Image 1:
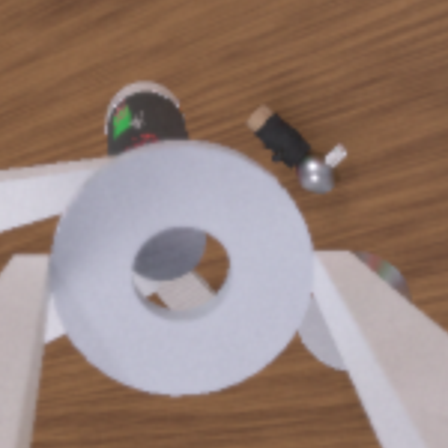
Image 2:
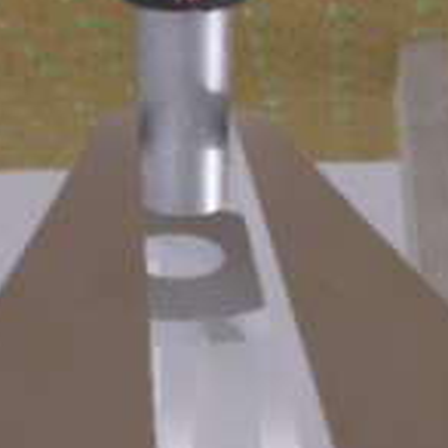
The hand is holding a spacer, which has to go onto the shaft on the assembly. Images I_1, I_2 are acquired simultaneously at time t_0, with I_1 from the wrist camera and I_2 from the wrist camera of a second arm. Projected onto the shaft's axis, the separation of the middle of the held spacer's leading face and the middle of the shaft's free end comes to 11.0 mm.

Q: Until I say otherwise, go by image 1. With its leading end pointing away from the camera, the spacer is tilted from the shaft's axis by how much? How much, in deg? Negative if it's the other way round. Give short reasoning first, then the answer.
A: Leading end at (180, 264)
10 mm back along its center line: (184, 288)
If it were straight, that would be at (184, 288)
The difference has a component of 0.1 px further from the camera
At about 6.27 px/mm, that's 0.1 / 6.27 = 0.0 mm
Its back end leans asin(0.0 / 10) = 0° that way
So: 0
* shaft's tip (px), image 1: (162, 240)
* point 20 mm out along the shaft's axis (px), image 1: (169, 286)
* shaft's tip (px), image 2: (181, 196)
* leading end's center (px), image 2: (176, 255)
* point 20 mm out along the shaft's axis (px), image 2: (179, 313)
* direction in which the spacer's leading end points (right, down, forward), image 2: [0.00, -0.98, -0.20]
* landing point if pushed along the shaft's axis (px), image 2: (176, 191)
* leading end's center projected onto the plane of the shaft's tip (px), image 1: (175, 240)

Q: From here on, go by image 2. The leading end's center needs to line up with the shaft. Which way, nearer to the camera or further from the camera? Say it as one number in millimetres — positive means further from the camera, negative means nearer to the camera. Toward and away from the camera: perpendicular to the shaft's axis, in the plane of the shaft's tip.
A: -2.2

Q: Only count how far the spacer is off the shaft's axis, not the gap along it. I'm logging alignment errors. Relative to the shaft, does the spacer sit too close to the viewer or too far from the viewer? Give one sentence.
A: It sits too far from the viewer.
